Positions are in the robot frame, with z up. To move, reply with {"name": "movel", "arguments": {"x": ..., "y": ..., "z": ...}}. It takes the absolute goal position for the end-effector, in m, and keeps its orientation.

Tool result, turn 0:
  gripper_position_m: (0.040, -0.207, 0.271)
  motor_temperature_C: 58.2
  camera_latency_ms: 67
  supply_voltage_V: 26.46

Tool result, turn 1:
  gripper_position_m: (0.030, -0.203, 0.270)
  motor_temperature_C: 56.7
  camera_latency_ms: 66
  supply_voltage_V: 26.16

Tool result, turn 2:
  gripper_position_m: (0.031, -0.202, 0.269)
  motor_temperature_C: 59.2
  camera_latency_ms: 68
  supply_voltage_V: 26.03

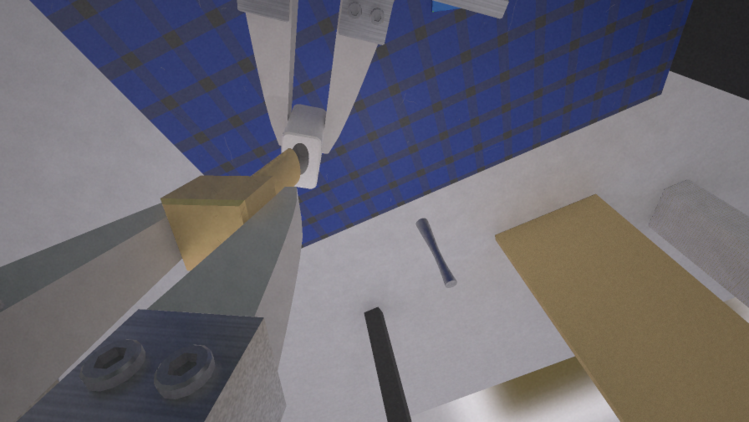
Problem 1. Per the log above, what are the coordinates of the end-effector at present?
(0.031, -0.202, 0.269)

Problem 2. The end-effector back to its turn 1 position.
{"name": "movel", "arguments": {"x": 0.030, "y": -0.203, "z": 0.270}}
